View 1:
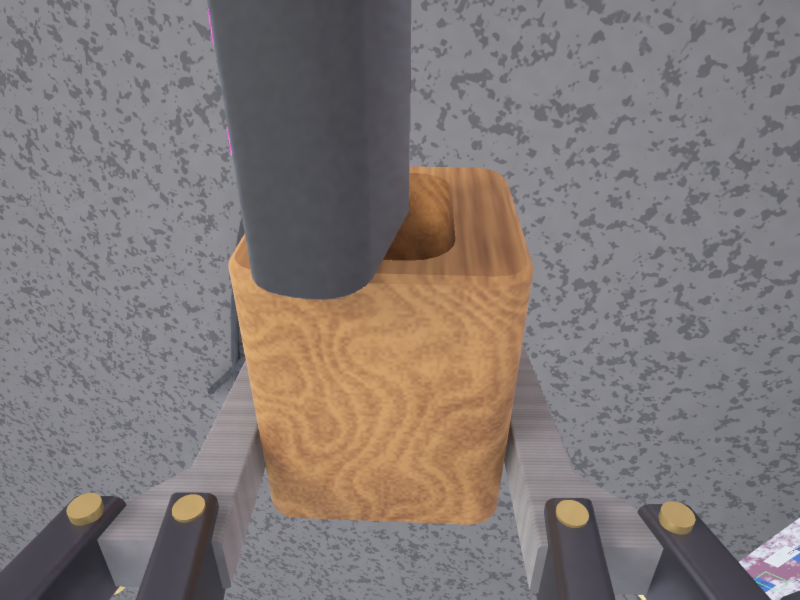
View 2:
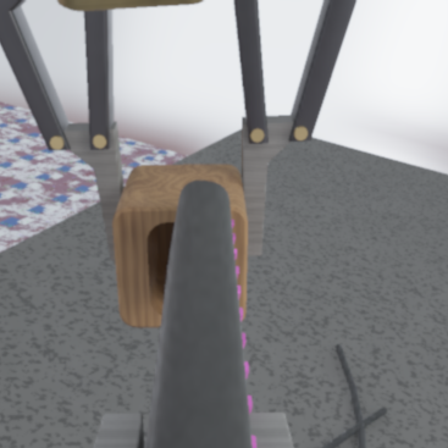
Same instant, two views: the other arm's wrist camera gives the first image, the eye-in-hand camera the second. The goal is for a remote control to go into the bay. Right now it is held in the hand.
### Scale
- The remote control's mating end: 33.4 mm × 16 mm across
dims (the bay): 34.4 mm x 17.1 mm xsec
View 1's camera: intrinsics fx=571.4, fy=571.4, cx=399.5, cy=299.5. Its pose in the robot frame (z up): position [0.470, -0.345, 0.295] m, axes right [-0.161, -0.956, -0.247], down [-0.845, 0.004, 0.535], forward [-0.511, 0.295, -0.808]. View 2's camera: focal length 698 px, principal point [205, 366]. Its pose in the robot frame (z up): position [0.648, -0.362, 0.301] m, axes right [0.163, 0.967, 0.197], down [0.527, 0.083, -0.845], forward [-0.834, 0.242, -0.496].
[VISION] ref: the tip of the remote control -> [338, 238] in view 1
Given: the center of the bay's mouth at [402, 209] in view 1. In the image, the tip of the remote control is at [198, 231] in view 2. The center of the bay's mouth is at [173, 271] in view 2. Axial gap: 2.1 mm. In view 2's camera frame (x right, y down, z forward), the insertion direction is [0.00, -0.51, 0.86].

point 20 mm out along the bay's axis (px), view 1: [403, 86]
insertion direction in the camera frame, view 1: [0.00, 0.83, 0.55]
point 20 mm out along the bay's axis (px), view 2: [170, 296]
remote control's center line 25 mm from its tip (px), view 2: [197, 260]
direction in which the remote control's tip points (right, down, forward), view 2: [0.00, -0.51, 0.86]
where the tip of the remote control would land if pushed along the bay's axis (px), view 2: [198, 228]
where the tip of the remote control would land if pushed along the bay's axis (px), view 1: [339, 251]
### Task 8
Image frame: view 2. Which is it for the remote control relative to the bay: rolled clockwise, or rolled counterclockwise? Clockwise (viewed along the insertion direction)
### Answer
clockwise
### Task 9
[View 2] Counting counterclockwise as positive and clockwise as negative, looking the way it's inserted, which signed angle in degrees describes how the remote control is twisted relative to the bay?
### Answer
-11°
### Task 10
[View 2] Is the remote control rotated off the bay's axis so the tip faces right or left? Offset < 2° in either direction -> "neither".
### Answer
neither
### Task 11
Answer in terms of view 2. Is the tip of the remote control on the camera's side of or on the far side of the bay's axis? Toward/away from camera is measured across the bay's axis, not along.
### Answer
camera's side
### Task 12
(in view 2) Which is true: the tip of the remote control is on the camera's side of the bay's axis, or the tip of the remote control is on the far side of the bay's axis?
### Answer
camera's side
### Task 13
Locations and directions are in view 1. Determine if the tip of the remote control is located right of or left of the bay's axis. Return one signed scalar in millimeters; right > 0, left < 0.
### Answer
-10.0
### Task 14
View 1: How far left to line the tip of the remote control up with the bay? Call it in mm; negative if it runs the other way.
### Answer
-10.0
